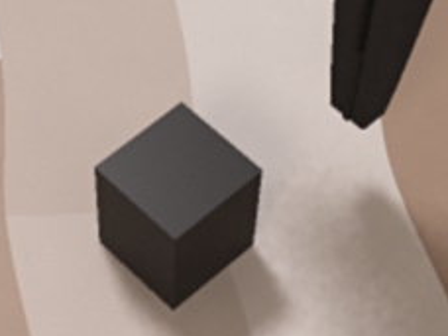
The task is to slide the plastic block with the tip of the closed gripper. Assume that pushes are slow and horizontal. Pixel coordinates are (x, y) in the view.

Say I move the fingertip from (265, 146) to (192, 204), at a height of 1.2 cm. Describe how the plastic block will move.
It slides along with almost no turn.
